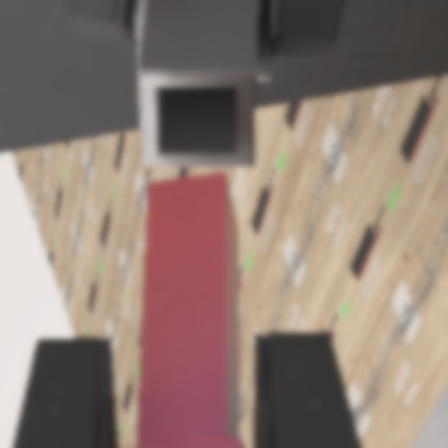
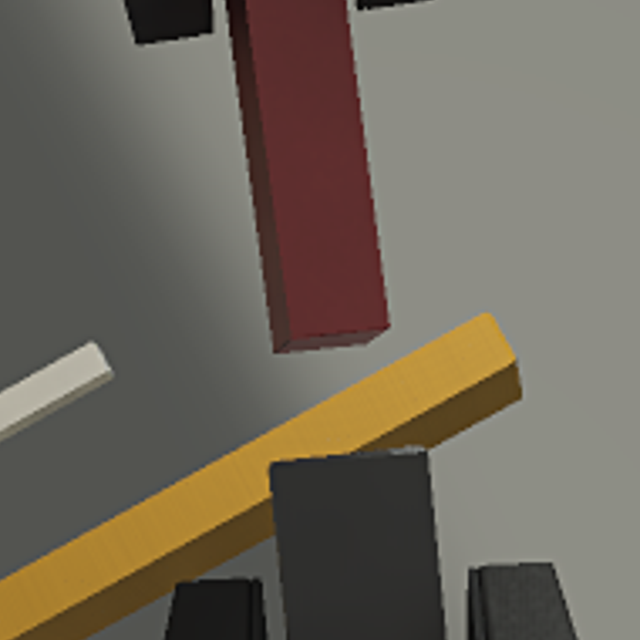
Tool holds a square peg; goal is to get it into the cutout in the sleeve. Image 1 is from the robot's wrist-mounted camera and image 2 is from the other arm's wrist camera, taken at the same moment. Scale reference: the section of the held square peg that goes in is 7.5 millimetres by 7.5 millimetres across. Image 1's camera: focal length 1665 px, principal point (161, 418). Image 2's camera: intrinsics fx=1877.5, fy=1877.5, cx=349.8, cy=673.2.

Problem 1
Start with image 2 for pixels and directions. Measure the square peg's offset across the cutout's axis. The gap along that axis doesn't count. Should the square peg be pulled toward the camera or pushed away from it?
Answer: pulled
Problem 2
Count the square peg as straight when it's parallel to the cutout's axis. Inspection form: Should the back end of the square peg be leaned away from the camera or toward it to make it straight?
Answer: The back end should be leaned 4° toward the camera.
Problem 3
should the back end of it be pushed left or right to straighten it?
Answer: right
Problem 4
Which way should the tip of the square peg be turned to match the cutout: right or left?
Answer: Left
